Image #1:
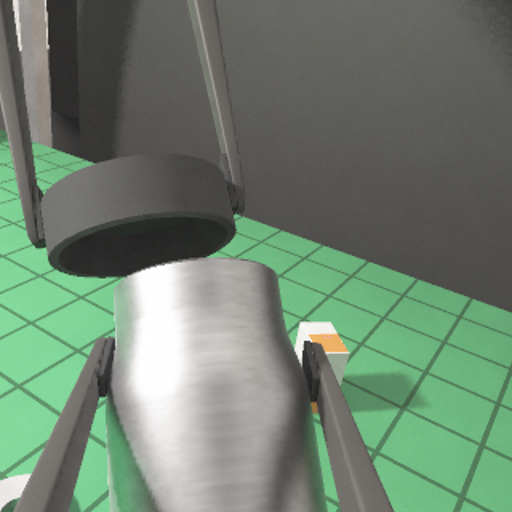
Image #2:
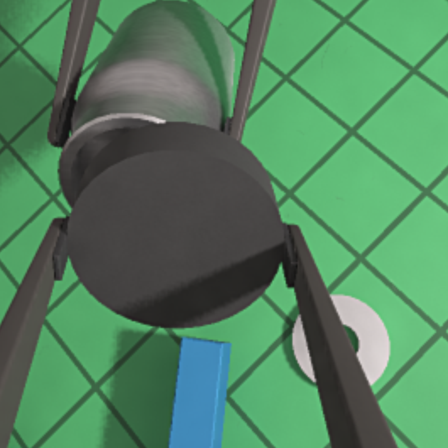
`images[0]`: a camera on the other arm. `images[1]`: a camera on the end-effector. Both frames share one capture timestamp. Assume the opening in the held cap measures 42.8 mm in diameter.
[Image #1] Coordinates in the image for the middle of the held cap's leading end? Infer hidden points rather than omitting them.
(144, 249)
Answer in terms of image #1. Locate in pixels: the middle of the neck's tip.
(195, 285)
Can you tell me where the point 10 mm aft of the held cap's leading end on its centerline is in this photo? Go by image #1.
(138, 213)
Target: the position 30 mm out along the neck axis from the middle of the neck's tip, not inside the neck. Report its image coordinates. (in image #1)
(185, 178)
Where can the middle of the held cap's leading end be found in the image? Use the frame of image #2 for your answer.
(175, 211)
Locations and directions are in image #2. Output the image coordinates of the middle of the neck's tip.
(133, 184)
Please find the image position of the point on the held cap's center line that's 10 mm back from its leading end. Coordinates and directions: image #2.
(174, 235)
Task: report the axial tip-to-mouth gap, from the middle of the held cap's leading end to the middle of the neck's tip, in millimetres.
10 mm
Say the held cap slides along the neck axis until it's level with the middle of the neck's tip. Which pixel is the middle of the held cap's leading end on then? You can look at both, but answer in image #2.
(179, 187)
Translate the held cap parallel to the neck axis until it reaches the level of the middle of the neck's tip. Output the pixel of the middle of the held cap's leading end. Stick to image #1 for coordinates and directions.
(147, 289)
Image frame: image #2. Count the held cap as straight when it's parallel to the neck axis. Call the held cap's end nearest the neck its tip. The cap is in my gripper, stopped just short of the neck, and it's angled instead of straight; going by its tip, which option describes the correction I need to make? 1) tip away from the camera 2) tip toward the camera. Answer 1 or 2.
2
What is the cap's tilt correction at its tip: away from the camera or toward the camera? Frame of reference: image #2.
The tip needs 5.2° toward the camera.
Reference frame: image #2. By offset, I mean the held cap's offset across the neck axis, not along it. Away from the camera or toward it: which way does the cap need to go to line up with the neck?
away
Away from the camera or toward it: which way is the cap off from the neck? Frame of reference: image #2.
toward
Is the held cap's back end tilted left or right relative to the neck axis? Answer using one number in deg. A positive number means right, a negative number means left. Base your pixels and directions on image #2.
4.6
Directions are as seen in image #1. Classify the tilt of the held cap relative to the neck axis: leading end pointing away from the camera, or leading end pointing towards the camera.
Away
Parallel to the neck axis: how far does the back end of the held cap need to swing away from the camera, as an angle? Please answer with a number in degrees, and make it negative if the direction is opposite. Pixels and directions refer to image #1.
4.1
